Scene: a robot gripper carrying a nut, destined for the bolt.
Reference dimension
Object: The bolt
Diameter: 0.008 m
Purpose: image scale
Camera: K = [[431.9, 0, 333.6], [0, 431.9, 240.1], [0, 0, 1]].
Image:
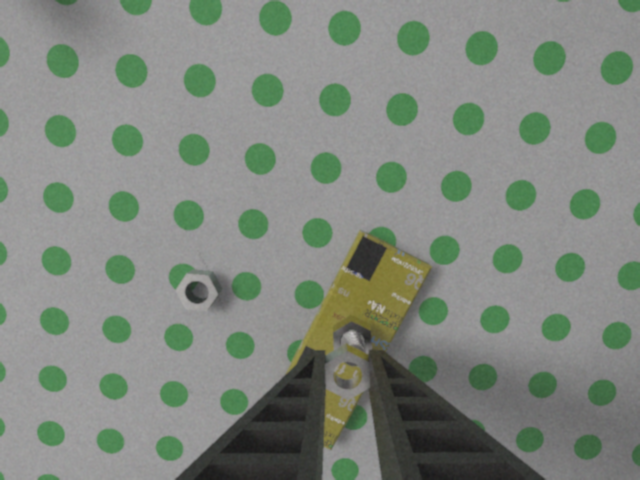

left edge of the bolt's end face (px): (341, 356)
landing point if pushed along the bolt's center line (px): (346, 359)
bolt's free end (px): (353, 355)
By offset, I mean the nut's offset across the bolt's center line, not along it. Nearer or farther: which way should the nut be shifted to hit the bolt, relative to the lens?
Nearer
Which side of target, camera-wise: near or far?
Far.
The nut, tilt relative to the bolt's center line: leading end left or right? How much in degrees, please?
left, 0.2°
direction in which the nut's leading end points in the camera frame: [0.00, -0.11, 0.99]
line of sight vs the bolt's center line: 24.6°
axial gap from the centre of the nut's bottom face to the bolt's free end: 4.4 mm
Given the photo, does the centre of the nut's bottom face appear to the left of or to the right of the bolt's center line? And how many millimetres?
left, 2.4 mm
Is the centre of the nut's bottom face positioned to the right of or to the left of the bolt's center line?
left
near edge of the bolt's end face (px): (352, 343)
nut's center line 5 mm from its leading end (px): (347, 373)
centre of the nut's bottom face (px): (347, 366)
